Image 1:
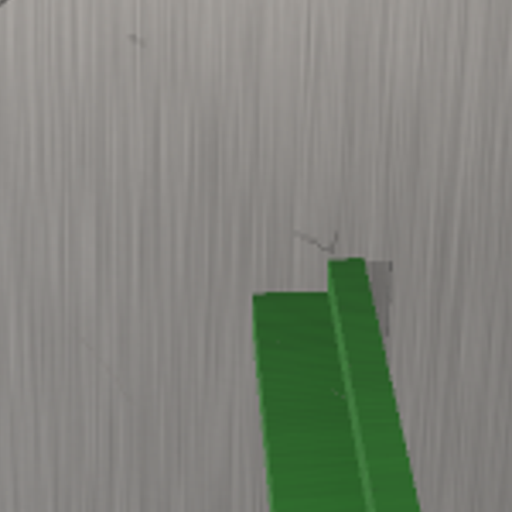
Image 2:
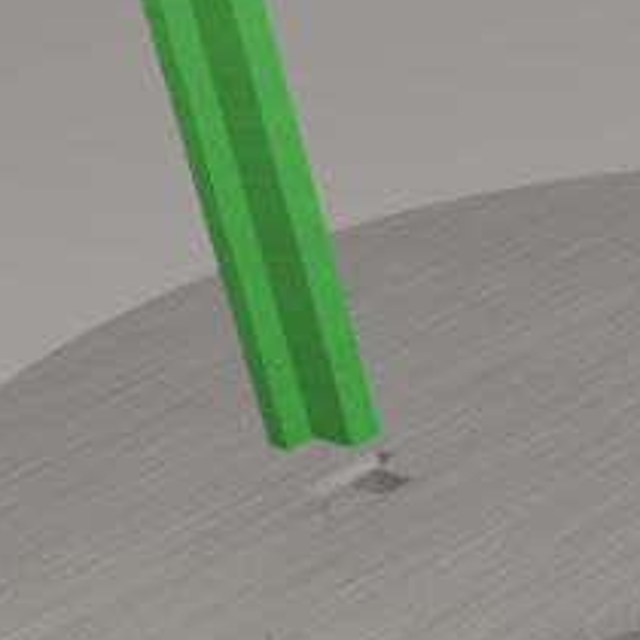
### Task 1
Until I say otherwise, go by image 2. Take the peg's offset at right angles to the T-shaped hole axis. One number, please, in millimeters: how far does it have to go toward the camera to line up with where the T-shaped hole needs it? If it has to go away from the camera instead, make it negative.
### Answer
-4.2 mm
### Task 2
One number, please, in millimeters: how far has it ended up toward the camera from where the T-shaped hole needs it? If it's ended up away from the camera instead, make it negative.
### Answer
+4.2 mm
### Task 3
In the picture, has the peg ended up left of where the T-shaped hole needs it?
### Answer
Yes
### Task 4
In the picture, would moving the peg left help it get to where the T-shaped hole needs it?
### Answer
No
